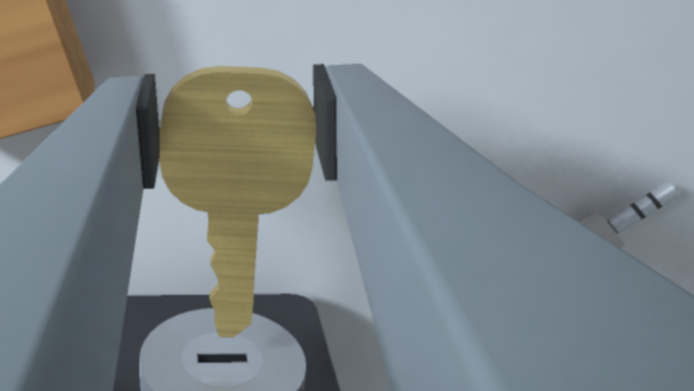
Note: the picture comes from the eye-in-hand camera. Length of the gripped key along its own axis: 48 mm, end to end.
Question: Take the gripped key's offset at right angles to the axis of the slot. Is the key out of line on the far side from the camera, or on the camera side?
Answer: On the camera side, 1.3 mm.
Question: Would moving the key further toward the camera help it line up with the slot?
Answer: No
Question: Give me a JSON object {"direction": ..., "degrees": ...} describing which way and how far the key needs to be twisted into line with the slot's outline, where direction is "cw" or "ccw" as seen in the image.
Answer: {"direction": "ccw", "degrees": 4}
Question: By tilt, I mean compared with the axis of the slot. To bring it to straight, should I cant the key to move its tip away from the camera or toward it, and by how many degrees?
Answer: Tip away from the camera, 3°
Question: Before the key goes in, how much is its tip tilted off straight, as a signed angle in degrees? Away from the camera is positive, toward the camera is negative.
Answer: -3°
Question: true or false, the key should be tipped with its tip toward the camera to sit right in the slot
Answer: false
